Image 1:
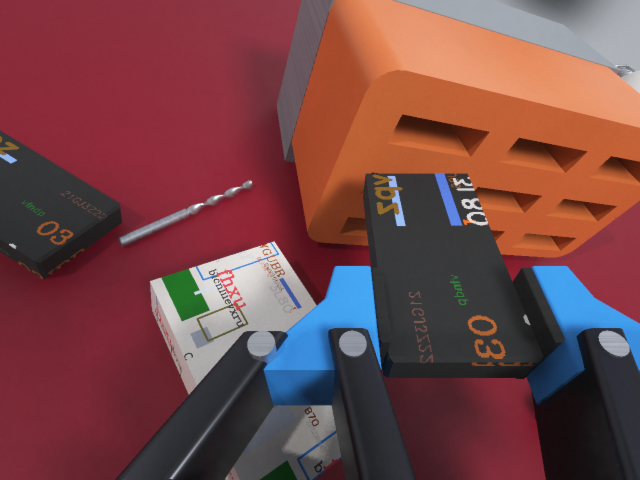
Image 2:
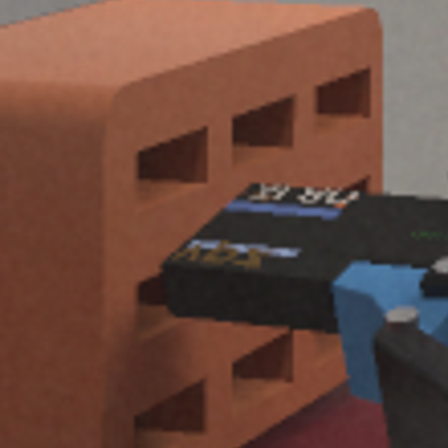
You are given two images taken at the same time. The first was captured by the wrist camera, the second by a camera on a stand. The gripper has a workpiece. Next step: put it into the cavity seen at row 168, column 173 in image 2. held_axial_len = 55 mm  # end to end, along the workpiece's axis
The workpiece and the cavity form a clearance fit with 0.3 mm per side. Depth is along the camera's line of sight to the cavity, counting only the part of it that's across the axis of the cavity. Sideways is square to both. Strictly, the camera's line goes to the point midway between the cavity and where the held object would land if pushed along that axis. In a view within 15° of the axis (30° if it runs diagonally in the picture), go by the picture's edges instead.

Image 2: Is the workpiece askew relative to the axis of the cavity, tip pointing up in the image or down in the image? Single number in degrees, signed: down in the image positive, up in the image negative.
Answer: -0.7
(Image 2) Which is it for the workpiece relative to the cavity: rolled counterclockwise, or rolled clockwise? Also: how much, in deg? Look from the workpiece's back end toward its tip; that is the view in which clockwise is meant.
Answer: Counterclockwise, 17.0°
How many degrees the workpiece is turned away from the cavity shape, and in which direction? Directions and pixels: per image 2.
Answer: 17.0° counterclockwise
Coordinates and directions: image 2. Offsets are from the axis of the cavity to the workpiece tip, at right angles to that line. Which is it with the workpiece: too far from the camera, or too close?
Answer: Too close to the camera, 3.2 mm.
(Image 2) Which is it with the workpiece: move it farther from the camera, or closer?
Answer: Move it farther from the camera, 3.2 mm.
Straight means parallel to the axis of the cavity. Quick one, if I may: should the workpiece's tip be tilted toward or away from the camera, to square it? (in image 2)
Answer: Toward
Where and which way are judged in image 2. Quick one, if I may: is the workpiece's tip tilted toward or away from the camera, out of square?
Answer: Away
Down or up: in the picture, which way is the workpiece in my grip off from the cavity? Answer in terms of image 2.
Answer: down
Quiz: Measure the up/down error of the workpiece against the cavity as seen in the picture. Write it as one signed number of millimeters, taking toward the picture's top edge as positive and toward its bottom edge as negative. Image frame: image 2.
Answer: -11.8 mm
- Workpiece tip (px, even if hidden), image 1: [413, 183]
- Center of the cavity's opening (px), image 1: [439, 137]
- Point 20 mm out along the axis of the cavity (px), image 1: [466, 186]
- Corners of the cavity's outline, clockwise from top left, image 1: [402, 114], [489, 131], [470, 157], [387, 143]
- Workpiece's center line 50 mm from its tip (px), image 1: [454, 347]
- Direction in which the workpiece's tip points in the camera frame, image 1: [0.00, -0.75, 0.66]
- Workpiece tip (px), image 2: [207, 247]
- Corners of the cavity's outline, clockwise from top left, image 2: [136, 151], [207, 125], [207, 184], [136, 213]
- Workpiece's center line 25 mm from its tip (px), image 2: [347, 260]
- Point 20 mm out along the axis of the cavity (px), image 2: [291, 176]
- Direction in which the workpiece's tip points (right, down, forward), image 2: [-0.86, 0.03, 0.50]
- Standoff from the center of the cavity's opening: 8.2 mm
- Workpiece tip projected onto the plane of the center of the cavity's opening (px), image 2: [159, 244]
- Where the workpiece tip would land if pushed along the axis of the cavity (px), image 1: [404, 164]
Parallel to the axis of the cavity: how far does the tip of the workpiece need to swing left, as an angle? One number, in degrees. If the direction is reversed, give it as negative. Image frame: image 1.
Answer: 5.6
